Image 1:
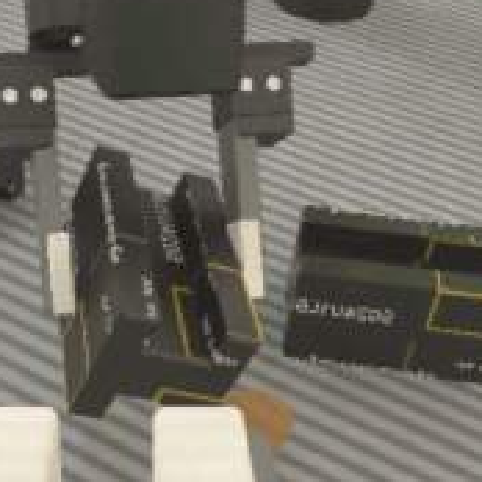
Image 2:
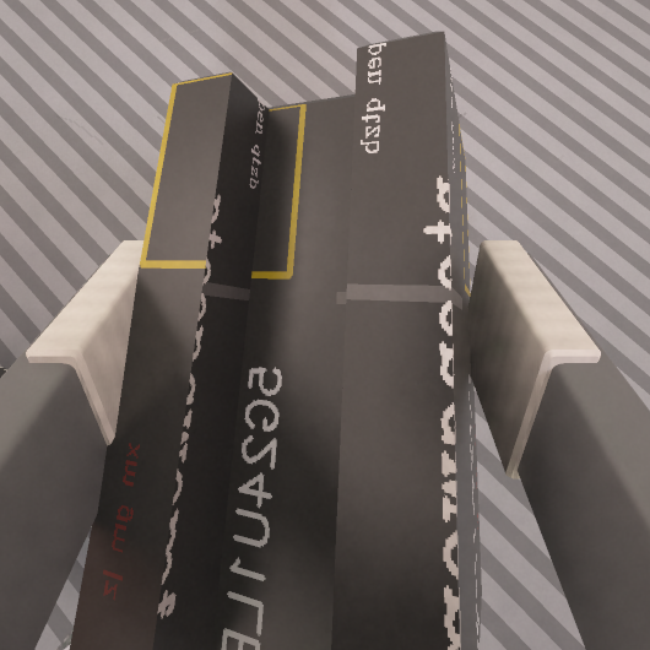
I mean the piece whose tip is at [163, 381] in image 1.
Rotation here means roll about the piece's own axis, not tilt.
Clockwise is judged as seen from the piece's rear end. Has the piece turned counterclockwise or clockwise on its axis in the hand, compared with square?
Counterclockwise

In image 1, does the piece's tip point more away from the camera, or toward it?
Toward

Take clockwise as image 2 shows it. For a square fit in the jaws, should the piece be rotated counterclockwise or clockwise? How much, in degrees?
Clockwise, 20 deg
